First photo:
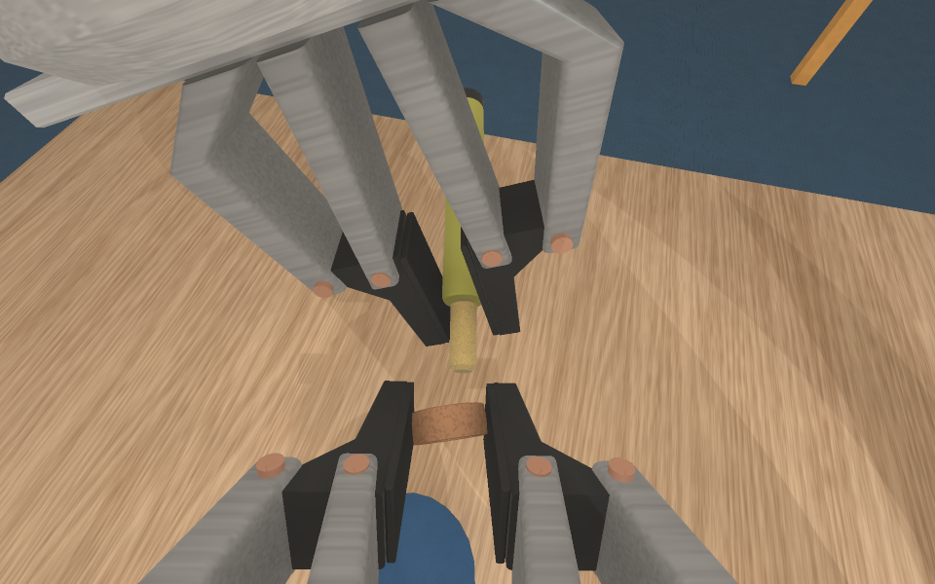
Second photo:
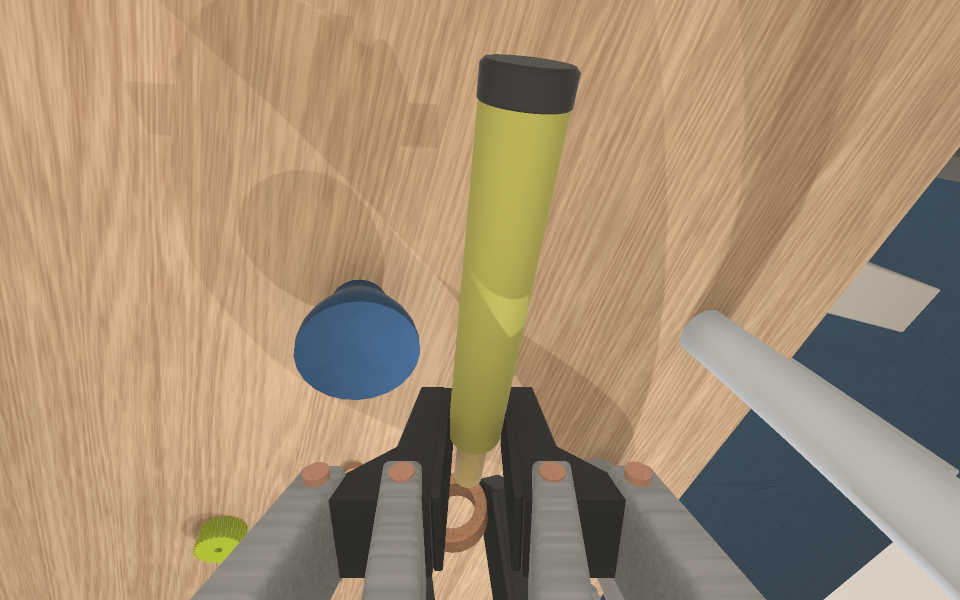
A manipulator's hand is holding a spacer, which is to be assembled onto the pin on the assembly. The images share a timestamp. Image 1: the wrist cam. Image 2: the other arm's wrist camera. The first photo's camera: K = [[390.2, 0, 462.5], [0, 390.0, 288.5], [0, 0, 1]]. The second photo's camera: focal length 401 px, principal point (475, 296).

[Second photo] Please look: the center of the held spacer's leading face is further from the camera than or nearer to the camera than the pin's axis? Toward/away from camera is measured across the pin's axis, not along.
Nearer
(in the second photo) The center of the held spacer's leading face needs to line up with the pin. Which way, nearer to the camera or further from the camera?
Further
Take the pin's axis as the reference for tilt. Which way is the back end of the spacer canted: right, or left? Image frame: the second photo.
It's canted right.
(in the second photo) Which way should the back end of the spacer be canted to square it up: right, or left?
It should be canted left.
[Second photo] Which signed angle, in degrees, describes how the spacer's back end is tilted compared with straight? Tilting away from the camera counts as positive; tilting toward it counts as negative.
+3°
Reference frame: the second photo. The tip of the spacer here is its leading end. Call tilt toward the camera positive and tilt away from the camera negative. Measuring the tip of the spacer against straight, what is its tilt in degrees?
+3°
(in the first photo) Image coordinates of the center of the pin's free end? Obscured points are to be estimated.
(462, 371)
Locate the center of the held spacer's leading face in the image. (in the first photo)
(447, 408)
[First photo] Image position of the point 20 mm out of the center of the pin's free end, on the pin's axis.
(461, 449)
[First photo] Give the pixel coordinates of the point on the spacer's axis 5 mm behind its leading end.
(450, 428)
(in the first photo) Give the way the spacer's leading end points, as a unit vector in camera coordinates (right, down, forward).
[-0.14, -0.91, 0.38]
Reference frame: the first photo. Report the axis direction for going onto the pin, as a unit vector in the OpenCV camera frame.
[0.01, -0.92, 0.38]
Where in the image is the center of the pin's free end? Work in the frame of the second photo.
(467, 476)
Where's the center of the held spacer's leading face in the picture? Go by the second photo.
(453, 505)
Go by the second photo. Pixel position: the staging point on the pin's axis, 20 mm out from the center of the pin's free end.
(462, 511)
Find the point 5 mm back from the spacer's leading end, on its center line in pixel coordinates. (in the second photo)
(454, 512)
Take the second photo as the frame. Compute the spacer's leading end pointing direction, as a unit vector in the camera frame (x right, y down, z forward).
[-0.06, -0.78, -0.62]
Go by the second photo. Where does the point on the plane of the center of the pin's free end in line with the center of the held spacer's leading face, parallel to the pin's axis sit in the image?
(455, 486)
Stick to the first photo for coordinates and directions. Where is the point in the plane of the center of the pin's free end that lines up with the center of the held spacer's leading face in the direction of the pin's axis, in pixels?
(448, 369)
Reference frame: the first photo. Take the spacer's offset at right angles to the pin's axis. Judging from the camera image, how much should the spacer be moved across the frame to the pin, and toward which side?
4 mm toward the right
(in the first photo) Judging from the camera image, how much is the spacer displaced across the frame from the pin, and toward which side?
4 mm toward the left
